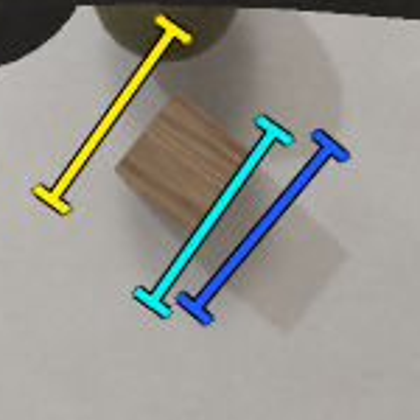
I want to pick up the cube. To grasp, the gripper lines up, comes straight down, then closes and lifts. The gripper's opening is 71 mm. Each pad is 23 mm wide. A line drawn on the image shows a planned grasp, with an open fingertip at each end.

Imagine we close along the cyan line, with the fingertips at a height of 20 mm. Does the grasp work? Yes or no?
Yes
